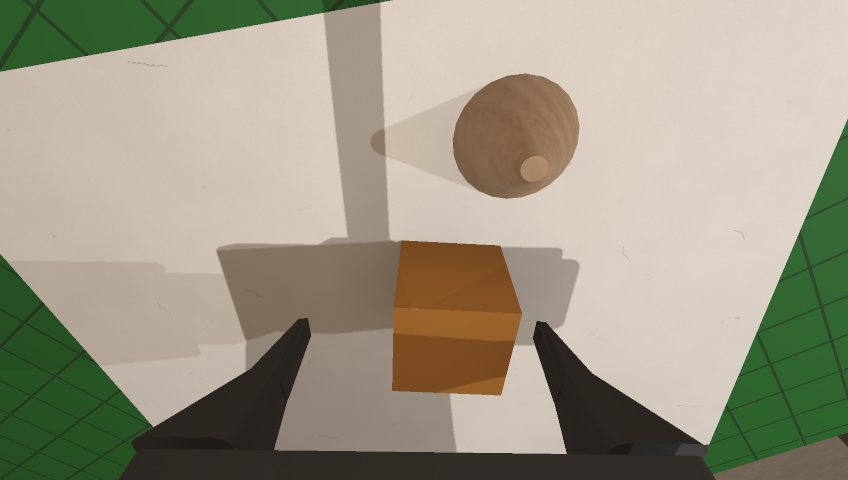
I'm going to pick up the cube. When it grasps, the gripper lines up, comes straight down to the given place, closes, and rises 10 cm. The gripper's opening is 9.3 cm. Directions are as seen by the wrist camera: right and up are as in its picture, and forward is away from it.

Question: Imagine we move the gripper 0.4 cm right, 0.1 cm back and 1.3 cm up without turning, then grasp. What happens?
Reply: It's held firmly, and lifts cleanly.

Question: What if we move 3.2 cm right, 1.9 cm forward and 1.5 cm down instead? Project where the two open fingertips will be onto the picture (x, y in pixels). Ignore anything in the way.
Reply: [391, 349] and [591, 352]

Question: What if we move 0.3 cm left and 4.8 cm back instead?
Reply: [248, 365] and [574, 369]

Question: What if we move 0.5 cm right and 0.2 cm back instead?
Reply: [320, 328] and [548, 331]
